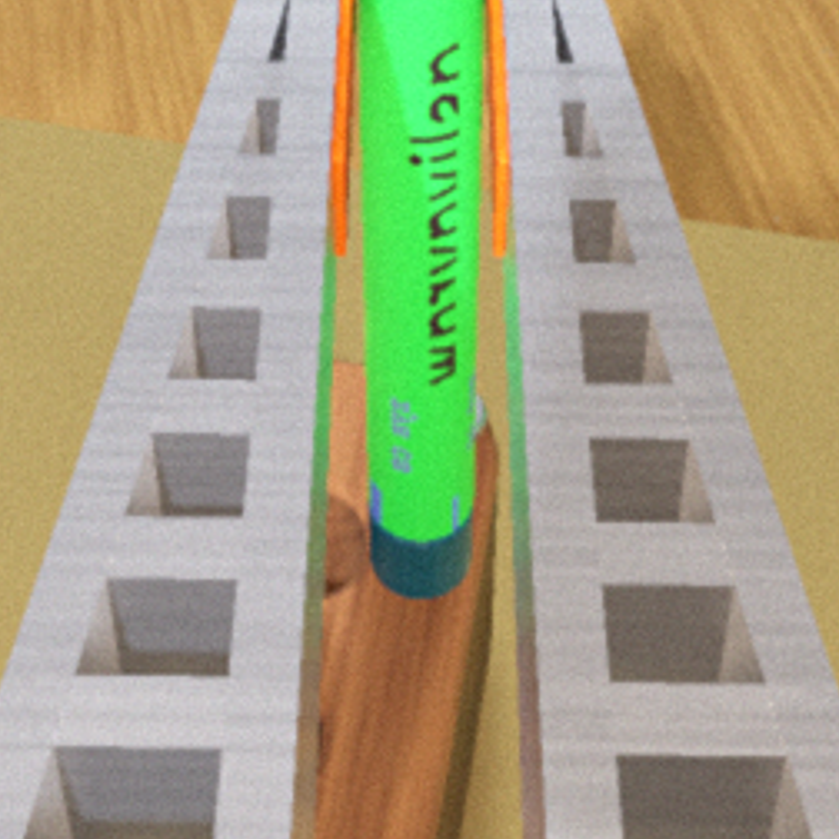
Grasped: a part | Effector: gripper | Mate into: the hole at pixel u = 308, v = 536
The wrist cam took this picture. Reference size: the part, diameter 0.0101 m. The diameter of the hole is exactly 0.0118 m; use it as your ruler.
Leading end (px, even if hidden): [420, 558]
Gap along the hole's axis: 3.0 mm
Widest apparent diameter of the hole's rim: 117 px
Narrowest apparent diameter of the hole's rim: 106 px
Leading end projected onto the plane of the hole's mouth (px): [420, 576]
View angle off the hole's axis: 32°
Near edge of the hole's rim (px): [308, 591]
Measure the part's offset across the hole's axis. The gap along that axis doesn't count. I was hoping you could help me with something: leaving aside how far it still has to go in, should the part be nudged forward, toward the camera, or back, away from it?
back
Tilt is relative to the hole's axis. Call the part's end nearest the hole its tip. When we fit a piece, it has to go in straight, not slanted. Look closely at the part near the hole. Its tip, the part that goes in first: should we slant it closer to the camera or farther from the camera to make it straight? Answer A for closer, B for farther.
B
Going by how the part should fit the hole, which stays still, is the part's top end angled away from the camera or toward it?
The top end is angled 3 degrees away from the camera.
